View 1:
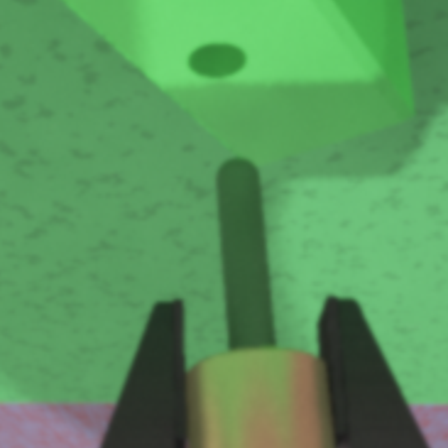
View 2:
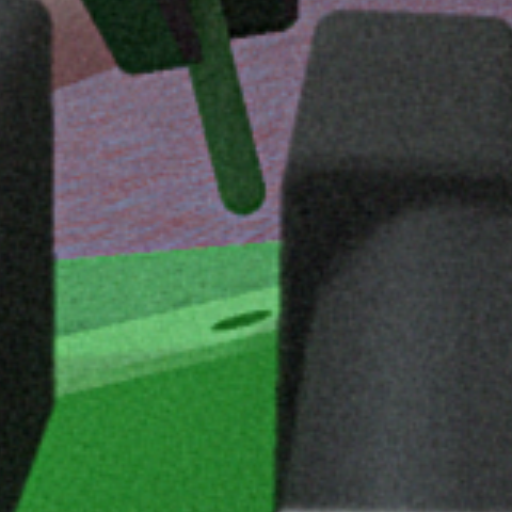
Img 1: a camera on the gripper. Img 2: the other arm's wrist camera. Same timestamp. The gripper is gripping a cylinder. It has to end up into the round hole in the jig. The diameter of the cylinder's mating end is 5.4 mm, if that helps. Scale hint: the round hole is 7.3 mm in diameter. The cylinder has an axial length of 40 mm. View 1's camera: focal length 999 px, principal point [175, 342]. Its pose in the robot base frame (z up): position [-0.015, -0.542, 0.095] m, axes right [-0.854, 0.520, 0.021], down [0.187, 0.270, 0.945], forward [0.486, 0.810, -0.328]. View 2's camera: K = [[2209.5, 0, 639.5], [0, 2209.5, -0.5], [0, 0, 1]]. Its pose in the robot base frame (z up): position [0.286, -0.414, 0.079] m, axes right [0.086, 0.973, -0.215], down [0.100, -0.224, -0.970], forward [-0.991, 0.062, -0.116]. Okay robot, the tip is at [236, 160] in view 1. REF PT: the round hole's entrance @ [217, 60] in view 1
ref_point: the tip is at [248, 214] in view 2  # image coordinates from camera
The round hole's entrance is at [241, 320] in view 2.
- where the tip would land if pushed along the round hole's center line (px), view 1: [232, 75]
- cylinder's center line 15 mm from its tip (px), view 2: [217, 88]

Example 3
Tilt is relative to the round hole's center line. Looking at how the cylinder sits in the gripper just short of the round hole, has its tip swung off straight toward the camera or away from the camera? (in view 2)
Its tip has swung 2.5° toward the camera.

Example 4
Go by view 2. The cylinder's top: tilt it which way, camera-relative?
Toward the camera.
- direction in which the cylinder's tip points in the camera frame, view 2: [0.23, 0.97, 0.07]
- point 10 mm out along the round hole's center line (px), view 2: [220, 238]
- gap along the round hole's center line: 11.9 mm
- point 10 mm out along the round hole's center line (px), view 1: [220, 133]
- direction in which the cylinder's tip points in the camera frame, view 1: [-0.05, -0.93, 0.35]
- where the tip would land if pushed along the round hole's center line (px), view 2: [272, 313]
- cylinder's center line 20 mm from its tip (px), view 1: [249, 315]

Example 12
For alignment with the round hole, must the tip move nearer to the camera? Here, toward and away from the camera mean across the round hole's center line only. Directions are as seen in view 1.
yes

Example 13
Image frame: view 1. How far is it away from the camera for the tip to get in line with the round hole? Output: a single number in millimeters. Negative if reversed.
-3.3

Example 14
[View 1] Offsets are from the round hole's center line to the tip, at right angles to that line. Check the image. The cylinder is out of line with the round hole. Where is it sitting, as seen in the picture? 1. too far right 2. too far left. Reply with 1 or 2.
1

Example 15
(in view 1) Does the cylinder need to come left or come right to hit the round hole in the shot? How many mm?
Left, 1.8 mm
